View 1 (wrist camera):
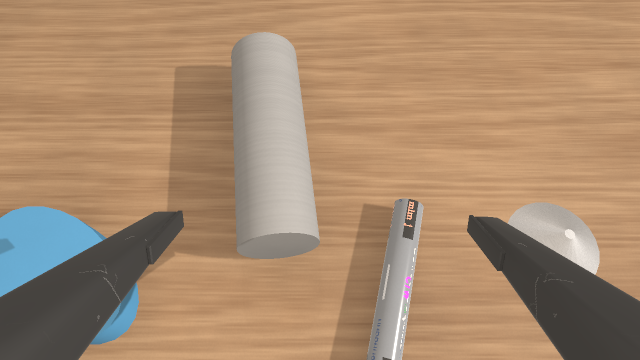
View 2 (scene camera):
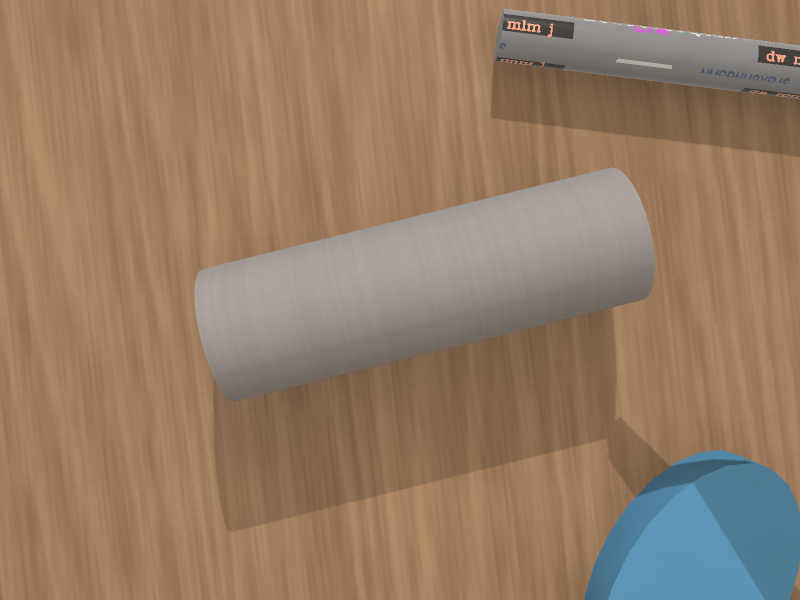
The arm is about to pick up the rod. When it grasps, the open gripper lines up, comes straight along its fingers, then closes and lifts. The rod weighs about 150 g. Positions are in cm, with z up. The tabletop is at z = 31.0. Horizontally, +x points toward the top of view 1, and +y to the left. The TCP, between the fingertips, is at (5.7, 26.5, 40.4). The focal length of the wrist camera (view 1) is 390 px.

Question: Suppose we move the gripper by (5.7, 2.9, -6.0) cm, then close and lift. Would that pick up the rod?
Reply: No

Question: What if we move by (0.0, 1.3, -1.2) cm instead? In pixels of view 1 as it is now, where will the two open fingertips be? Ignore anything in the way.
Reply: (156, 231) and (416, 235)

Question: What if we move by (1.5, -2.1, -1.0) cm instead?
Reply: (257, 188) and (509, 192)
